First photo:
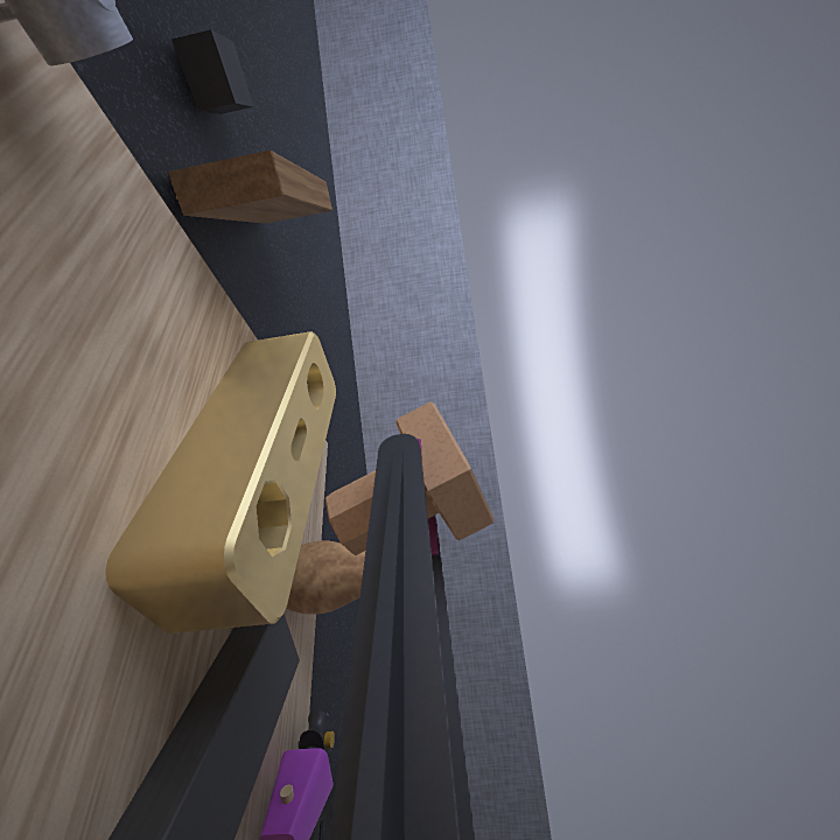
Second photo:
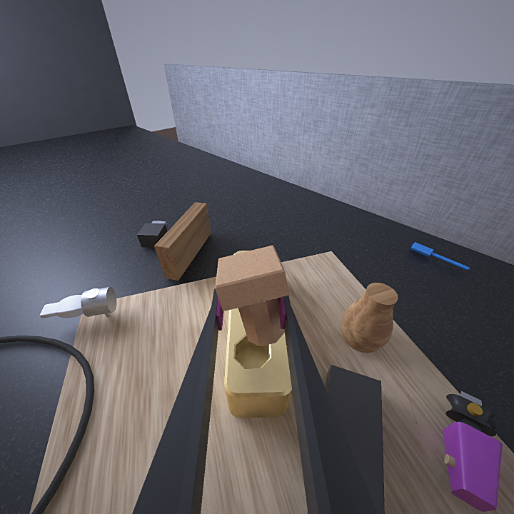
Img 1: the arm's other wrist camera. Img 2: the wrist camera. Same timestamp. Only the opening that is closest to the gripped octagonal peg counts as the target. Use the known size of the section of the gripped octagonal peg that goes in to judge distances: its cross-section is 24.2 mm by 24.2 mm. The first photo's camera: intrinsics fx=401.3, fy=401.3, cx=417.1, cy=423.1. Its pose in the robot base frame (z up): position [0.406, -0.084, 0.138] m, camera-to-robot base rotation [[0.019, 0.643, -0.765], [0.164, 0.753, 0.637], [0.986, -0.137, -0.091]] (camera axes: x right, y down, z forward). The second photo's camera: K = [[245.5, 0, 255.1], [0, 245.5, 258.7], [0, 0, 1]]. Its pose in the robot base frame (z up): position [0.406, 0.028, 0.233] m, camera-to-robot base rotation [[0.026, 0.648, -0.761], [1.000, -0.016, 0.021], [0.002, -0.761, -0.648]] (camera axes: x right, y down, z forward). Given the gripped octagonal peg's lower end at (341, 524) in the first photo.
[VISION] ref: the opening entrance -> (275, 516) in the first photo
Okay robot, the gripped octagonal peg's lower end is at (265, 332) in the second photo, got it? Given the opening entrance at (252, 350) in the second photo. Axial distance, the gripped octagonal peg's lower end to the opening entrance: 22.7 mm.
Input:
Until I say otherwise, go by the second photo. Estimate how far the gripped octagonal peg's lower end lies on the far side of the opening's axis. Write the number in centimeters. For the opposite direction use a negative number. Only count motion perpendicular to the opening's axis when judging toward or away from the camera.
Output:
0.1
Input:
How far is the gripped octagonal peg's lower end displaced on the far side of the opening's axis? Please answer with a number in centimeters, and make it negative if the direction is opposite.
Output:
0.1
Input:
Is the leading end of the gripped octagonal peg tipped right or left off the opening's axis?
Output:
right
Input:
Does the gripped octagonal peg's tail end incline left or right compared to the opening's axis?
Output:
left
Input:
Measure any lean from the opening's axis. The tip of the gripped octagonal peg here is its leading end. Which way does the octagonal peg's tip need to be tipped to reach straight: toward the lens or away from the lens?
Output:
Away from the lens, by 15°.
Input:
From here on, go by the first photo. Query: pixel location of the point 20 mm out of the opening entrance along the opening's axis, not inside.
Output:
(327, 510)
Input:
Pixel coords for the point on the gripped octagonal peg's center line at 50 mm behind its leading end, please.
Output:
(458, 463)
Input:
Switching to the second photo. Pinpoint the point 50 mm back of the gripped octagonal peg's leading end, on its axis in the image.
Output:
(248, 266)
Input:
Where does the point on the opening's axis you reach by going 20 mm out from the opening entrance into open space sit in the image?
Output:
(252, 335)
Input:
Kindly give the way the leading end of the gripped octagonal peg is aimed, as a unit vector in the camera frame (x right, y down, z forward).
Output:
[0.22, 0.88, 0.41]
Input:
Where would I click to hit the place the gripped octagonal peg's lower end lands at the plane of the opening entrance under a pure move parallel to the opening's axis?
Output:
(265, 350)
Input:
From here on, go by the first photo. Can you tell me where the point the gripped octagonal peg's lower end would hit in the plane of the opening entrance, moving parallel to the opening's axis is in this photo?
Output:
(284, 530)
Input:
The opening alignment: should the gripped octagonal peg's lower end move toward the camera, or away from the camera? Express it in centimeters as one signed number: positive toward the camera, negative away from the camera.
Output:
0.7
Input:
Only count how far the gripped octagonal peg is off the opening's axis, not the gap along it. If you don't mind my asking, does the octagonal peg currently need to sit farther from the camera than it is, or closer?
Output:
closer
